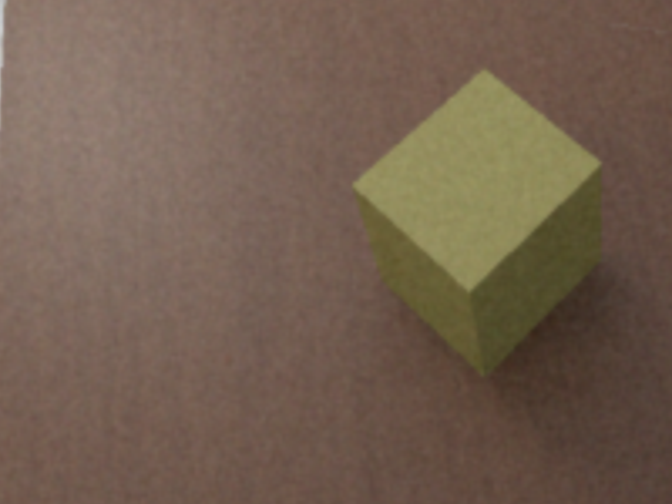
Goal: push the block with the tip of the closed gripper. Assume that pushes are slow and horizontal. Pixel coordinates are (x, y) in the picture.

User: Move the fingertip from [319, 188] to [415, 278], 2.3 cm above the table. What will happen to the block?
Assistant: It slides, and turns counterclockwise by about 40° (seen from above).
